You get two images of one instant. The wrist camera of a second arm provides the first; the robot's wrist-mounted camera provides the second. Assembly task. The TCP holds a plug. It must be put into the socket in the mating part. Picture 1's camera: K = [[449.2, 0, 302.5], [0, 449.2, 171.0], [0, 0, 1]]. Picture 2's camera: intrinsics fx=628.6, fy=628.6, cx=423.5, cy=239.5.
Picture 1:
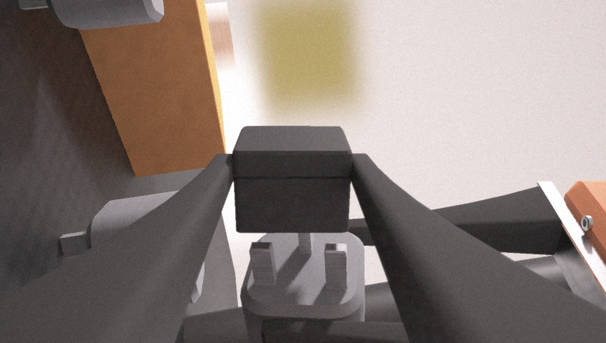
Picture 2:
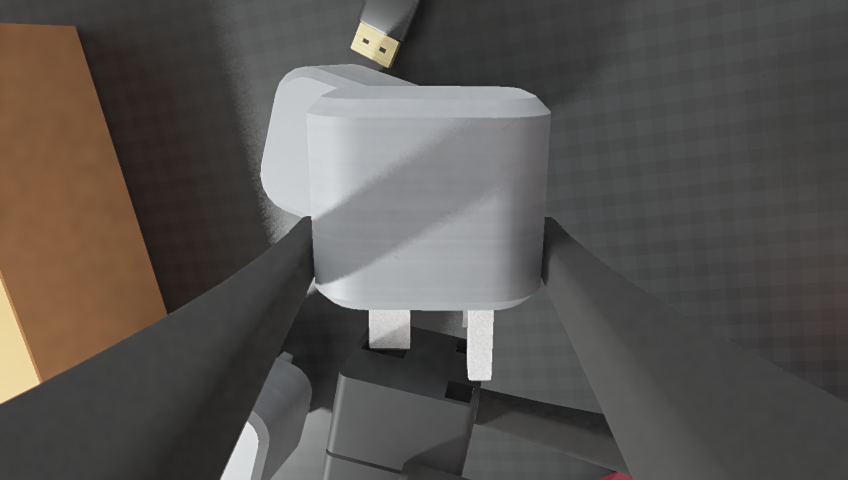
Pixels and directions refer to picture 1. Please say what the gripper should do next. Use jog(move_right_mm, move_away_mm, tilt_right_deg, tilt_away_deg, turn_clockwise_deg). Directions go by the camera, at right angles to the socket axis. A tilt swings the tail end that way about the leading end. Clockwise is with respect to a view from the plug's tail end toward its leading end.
jog(-2.8, 1.3, -4, -10, 8)
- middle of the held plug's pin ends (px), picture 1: [301, 225]
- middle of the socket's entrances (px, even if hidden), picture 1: [292, 212]
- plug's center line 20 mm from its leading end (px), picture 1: [305, 273]
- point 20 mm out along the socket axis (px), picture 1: [292, 267]
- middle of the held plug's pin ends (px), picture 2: [427, 346]
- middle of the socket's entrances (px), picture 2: [419, 357]
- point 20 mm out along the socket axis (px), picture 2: [437, 267]
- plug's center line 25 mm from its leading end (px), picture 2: [427, 227]
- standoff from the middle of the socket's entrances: 0.0041 m
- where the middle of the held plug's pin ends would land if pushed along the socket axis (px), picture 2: [423, 364]
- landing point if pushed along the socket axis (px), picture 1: [301, 213]
